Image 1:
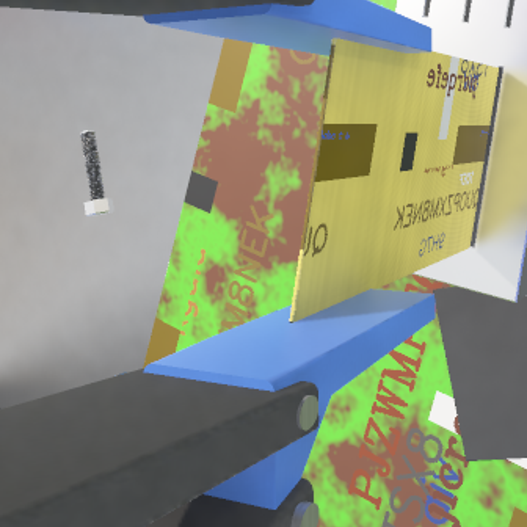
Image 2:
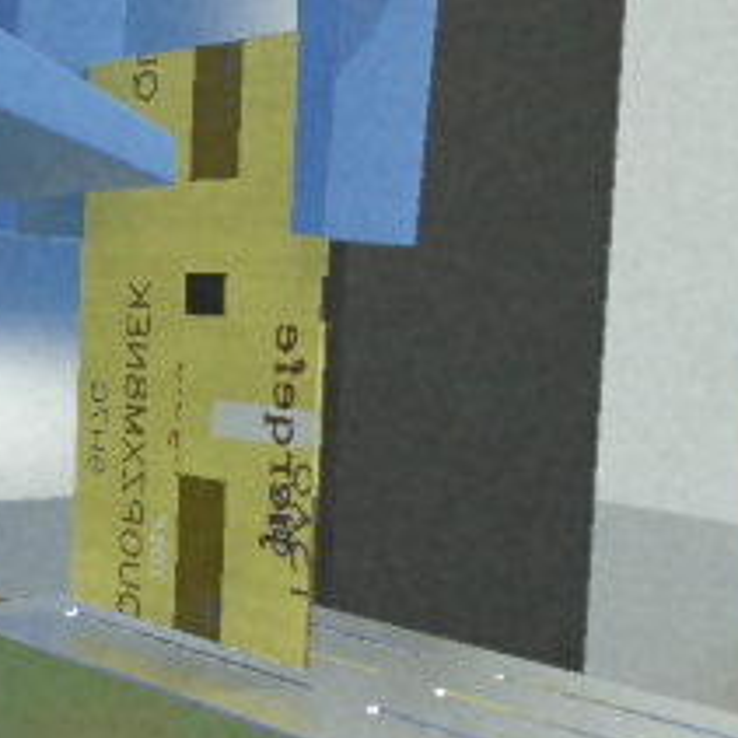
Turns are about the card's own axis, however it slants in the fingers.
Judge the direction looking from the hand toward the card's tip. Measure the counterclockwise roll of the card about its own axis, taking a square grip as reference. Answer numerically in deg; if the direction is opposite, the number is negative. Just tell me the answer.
-10
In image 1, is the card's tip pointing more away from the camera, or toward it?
Away
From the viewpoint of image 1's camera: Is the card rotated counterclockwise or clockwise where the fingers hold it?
Clockwise
